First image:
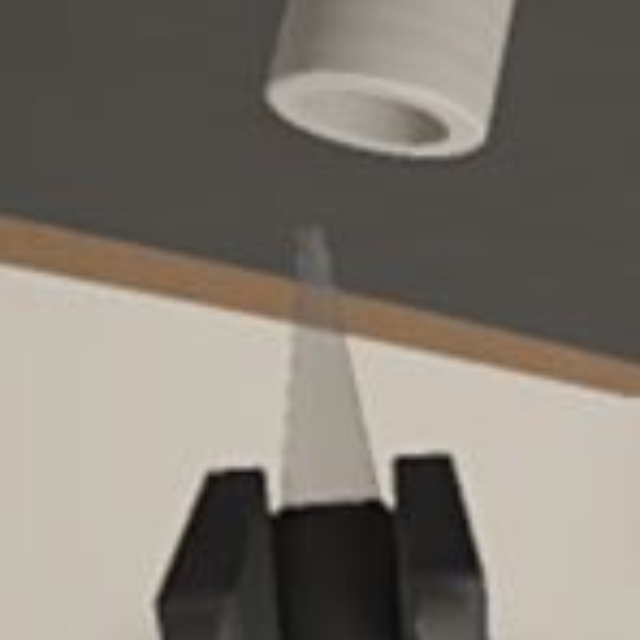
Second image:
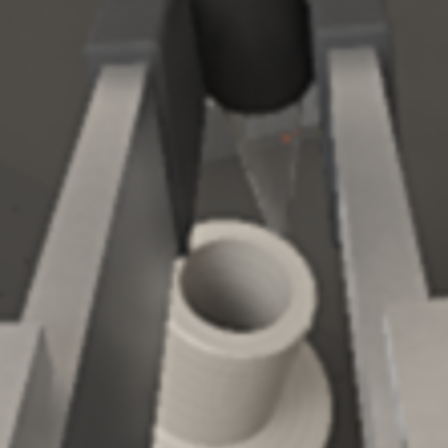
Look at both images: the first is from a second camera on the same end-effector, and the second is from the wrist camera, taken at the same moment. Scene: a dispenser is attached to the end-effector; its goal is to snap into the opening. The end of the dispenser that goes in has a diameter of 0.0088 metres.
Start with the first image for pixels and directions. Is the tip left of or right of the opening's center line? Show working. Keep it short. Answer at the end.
Tip at (311, 229), opening at (374, 119)
Gap along the axis ≈ 11.1 mm
Pushed straight in, it lands at (338, 112)
Its miss has a component of 36.9 px left
Scale that way ≈ 11.13 px/mm
Offset = 36.9 / 11.13 = 3.3 mm
Final answer: Left
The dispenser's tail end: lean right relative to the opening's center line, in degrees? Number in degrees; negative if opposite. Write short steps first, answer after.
Tip at (311, 229)
30 mm back along its center line: (335, 571)
If it were straight, that would be at (243, 565)
The difference has a component of 91.9 px right
At about 11.51 px/mm, that's 91.9 / 11.51 = 8.0 mm
Its tail end leans asin(8.0 / 30) = 15° that way, so its tip points left
Final answer: 15
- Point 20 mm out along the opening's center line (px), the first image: (327, 335)
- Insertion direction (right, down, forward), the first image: [0.19, -0.98, 0.03]
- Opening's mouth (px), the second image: (235, 284)
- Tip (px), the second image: (279, 232)
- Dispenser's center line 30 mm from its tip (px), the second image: (253, 35)
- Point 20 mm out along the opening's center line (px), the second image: (264, 179)
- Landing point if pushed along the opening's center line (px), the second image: (262, 287)
